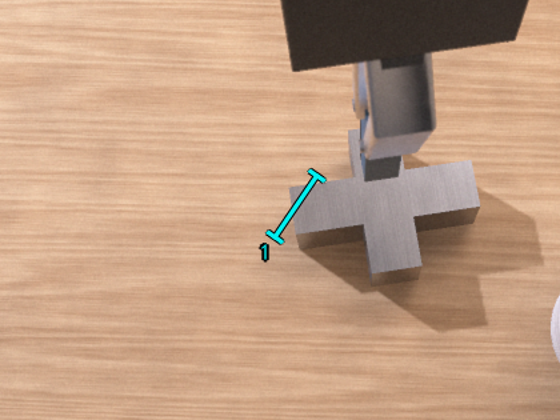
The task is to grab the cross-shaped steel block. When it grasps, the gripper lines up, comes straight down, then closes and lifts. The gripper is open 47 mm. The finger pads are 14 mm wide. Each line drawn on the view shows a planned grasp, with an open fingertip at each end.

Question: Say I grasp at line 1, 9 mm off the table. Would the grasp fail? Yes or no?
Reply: Yes
